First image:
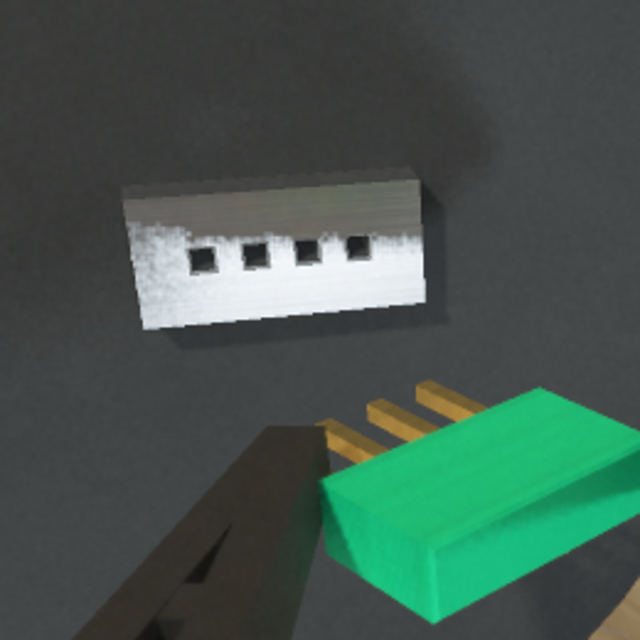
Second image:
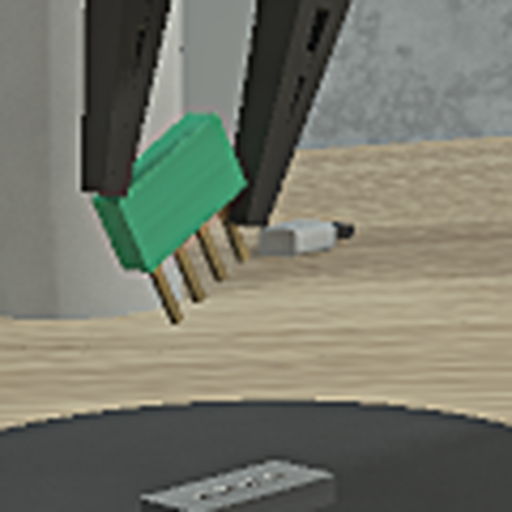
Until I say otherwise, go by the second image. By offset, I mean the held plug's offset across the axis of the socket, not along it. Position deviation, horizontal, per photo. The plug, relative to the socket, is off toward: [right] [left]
Left
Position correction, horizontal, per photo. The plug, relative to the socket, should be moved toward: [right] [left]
Right
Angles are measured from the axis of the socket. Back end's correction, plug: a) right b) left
a
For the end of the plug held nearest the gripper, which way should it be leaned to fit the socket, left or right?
right
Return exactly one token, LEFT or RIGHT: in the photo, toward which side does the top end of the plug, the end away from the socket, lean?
LEFT
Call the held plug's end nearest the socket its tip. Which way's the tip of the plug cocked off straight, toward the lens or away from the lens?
Away
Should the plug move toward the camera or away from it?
toward
